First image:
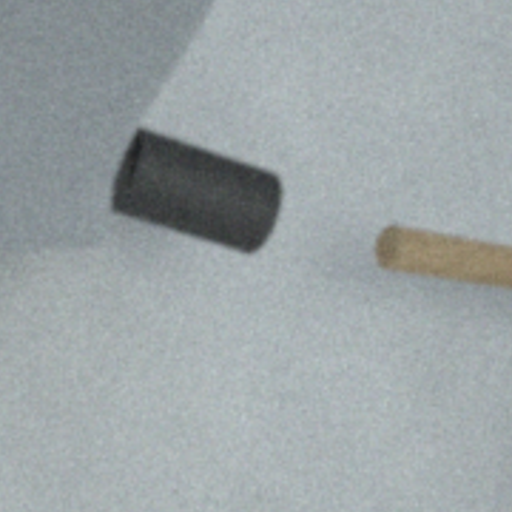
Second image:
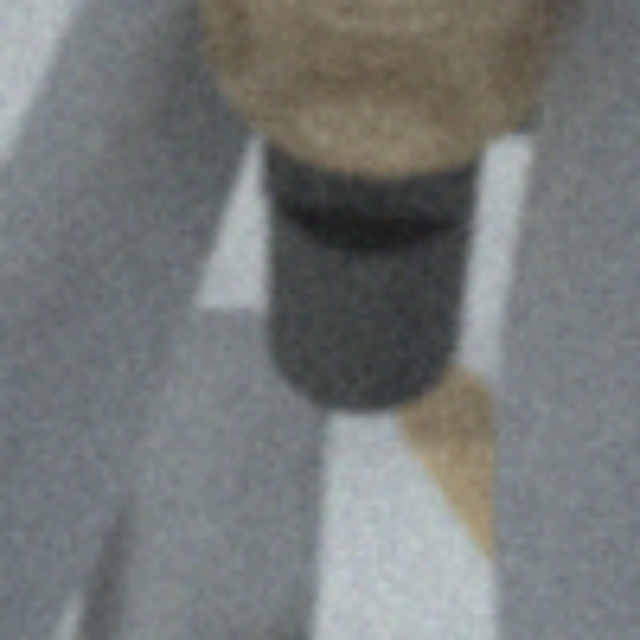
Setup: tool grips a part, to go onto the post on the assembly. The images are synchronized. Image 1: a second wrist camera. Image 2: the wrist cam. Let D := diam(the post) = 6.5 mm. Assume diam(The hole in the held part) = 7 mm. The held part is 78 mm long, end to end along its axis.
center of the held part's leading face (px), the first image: (262, 214)
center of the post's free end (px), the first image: (386, 246)
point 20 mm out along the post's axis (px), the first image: (274, 228)
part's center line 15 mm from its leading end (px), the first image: (157, 179)
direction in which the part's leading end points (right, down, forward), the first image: [0.90, 0.25, 0.35]
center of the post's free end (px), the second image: (444, 409)
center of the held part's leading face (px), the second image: (364, 331)
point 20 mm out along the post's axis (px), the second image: (380, 306)
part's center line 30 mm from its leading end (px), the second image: (381, 56)
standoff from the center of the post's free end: 24.2 mm
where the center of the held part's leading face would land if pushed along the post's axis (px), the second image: (443, 453)
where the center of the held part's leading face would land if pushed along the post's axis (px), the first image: (401, 238)
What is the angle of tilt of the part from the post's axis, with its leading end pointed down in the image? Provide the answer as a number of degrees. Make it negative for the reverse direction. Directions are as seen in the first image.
+8
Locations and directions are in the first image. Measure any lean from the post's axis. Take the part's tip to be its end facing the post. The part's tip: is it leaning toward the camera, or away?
toward
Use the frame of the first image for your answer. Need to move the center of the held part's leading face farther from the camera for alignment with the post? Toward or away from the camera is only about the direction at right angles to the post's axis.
yes
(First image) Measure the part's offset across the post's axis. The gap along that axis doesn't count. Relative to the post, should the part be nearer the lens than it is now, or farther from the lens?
Farther
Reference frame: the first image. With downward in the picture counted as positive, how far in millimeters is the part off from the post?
-1.5 mm
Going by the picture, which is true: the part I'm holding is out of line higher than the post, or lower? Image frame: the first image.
higher
